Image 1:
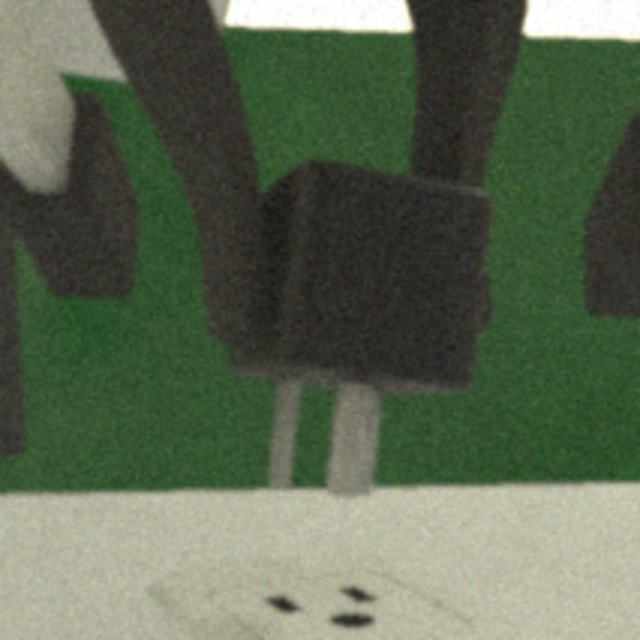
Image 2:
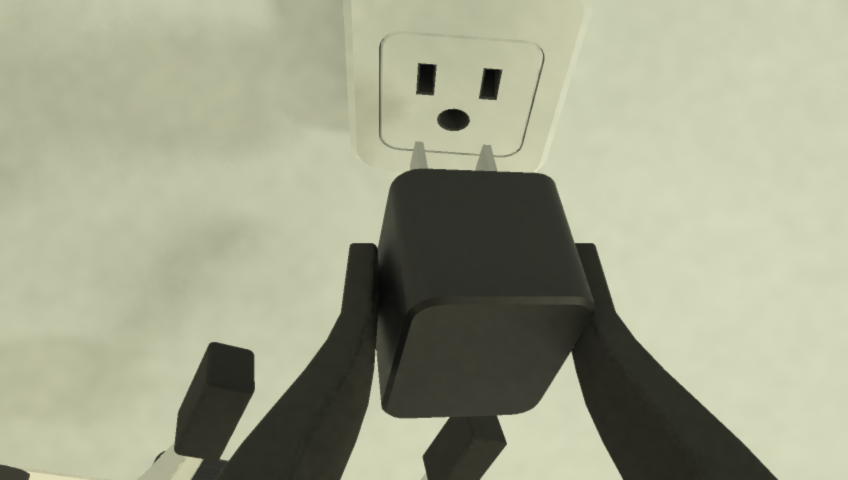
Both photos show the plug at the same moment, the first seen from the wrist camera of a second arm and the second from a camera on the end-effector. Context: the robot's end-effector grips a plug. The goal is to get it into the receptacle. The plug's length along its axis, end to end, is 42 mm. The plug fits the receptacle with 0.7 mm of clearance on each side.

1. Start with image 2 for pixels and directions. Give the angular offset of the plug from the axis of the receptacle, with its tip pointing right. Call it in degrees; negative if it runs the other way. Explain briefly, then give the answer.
Tip at [444, 173]
30 mm back along its center line: [469, 303]
If it were straight, that would be at [438, 314]
The difference has a component of 30.8 px right
At about 6.0 px/mm, that's 30.8 / 6.0 = 5.1 mm
Its tail end leans asin(5.1 / 30) = 10° that way, so its tip points left
Answer: -10

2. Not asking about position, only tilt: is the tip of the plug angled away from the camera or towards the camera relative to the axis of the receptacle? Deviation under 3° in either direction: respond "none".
Away

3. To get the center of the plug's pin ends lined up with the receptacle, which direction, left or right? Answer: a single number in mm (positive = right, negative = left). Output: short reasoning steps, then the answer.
Tip at [444, 173], receptacle at [455, 100]
Gap along the axis ≈ 18.1 mm
Pushed straight in, it lands at [447, 104]
Its miss has a component of 8.3 px left
Scale that way ≈ 4.9 px/mm
Offset = 8.3 / 4.9 = 1.7 mm
Answer: +1.7

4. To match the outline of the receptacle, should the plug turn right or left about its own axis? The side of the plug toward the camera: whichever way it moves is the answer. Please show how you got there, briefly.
Across its tip, its midline runs from [407, 172] to [480, 175]
Matched to the receptacle, that would run from [407, 175] to [480, 171]
So it's rolled about 7° right
Answer: Left

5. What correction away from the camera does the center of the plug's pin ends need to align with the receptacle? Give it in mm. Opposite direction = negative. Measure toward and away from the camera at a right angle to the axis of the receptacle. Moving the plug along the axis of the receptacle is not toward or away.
-1.2

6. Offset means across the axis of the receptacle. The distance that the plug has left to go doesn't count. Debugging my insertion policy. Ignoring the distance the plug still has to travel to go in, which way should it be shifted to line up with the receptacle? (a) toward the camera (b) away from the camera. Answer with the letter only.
a
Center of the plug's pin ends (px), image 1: [329, 493]
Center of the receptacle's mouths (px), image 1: [335, 608]
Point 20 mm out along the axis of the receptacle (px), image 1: [336, 478]
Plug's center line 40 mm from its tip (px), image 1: [360, 214]
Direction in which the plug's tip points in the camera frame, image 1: [-0.11, 0.99, 0.06]
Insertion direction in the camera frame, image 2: [0.05, -0.84, 0.54]
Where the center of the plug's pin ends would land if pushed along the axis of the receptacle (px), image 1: [328, 612]
